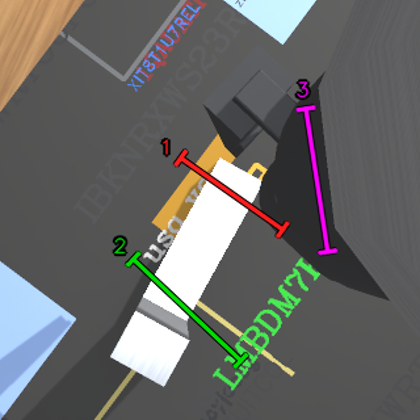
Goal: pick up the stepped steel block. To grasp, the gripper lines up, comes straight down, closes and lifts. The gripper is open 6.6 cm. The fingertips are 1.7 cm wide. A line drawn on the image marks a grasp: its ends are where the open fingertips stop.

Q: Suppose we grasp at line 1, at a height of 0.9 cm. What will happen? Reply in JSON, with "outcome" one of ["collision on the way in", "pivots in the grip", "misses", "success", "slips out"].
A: {"outcome": "pivots in the grip"}
